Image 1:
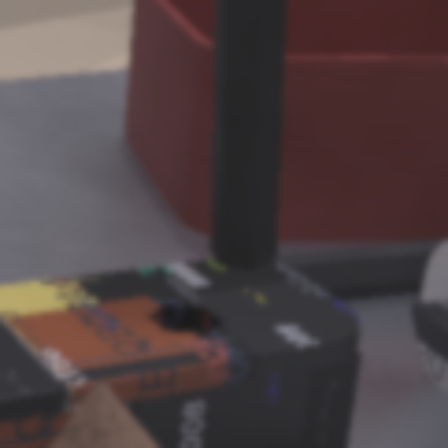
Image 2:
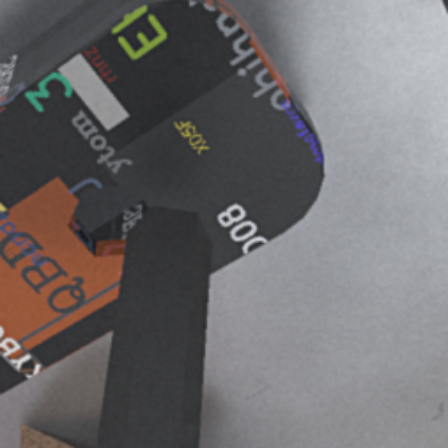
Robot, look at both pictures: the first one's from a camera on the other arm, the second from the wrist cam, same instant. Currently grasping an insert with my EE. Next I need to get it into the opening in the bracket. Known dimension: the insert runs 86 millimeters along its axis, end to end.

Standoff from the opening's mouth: 11.2 mm

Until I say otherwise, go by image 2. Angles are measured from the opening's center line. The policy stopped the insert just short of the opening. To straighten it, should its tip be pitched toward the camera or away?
Its tip should be pitched away from the camera.

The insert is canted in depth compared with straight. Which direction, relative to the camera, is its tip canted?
Toward the camera
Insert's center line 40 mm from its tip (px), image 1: (249, 31)
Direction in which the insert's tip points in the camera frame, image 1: [0.02, 0.86, 0.51]

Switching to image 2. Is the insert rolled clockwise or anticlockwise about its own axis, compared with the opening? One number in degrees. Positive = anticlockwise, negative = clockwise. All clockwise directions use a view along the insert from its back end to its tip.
-14

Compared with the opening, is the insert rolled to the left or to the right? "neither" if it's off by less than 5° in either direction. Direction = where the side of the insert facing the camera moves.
Right
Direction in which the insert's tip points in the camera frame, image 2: [0.10, -0.77, 0.63]

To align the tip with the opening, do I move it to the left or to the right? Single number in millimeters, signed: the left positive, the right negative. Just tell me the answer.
8.2
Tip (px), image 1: (243, 254)
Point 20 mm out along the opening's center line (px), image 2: (105, 304)
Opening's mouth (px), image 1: (185, 319)
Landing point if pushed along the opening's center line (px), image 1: (236, 314)

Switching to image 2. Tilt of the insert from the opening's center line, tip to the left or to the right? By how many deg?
Right, 3°

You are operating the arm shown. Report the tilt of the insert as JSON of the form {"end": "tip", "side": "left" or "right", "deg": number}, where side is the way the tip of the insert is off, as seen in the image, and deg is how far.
{"end": "tip", "side": "right", "deg": 3}
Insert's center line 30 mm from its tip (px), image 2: (151, 408)
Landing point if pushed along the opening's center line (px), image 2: (169, 194)
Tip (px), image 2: (169, 237)
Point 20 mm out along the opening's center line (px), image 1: (196, 209)

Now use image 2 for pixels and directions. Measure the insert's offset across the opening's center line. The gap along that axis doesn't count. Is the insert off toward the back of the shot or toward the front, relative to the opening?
Toward the front

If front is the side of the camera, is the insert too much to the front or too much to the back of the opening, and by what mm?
Too much to the front, 5.0 mm.
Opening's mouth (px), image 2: (112, 222)

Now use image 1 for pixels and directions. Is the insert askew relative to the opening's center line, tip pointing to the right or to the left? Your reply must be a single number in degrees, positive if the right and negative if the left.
4

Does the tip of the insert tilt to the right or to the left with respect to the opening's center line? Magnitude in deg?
Right, 4°
